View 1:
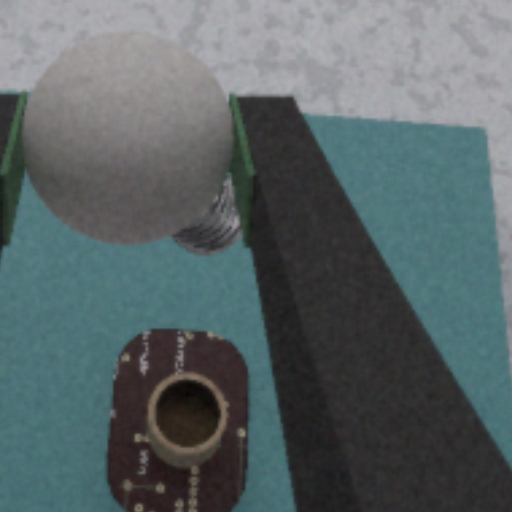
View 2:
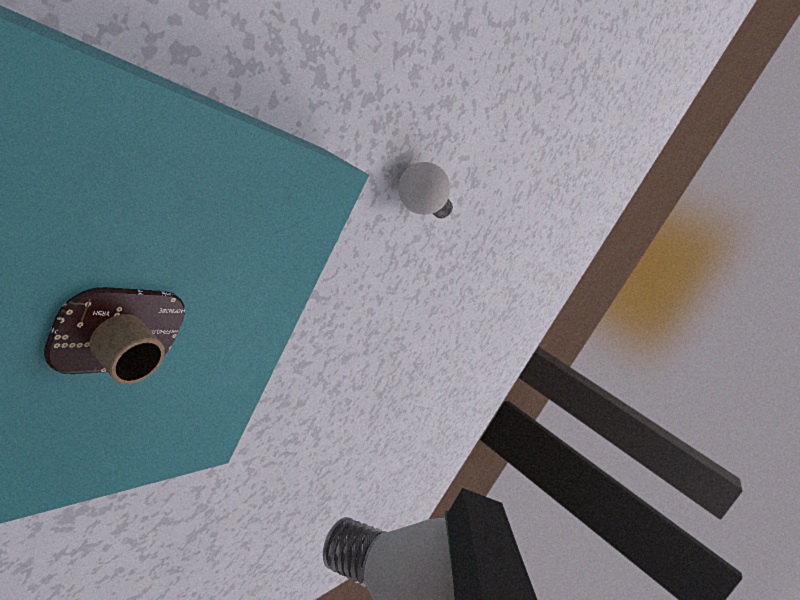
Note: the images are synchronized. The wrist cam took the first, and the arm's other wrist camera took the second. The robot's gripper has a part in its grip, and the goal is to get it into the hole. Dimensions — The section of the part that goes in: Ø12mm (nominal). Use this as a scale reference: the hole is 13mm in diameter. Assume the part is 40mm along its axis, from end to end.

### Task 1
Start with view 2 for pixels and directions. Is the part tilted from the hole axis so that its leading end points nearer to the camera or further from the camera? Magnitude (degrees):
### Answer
19° further

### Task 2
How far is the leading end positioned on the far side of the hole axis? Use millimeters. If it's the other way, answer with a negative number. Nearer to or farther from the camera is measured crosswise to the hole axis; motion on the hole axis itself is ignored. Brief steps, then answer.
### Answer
View 2: leading end at (338, 542), hole at (138, 361)
View 1: leading end at (210, 217), hole at (187, 412)
Let g be the gap along the axis, d the offset away from view 2's camera, and s the offset to the right in view 2
s ≈ 7.0 mm
In view 2 it looks 59.8 mm out along the axis: 0.73 g + 0.68 d - 0.02 s = 59.8
In view 1 it looks 26.2 mm out along the axis: 0.23 g + 0.83 d + 0.52 s = 26.2
Solving: g = 76.6 mm, d = 6.0 mm
Final answer: 6.0

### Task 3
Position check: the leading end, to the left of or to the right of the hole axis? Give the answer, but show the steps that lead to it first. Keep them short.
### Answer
Leading end at (338, 542), hole at (138, 361)
Gap along the axis ≈ 75.8 mm
Pushed straight in, it lands at (169, 357)
Its miss has a component of 26.1 px to the right
Scale that way ≈ 3.73 px/mm
Offset = 26.1 / 3.73 = 7.0 mm
Final answer: Right

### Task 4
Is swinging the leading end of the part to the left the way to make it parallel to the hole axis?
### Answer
No
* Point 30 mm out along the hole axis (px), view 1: (196, 371)
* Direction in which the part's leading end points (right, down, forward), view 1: [0.41, 0.50, 0.76]
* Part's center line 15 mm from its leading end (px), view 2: (392, 565)
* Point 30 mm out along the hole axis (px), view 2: (195, 428)
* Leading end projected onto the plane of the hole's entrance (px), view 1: (184, 364)

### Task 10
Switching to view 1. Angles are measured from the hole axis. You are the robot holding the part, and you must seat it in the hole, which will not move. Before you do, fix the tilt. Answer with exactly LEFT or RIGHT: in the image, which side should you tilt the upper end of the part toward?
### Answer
RIGHT
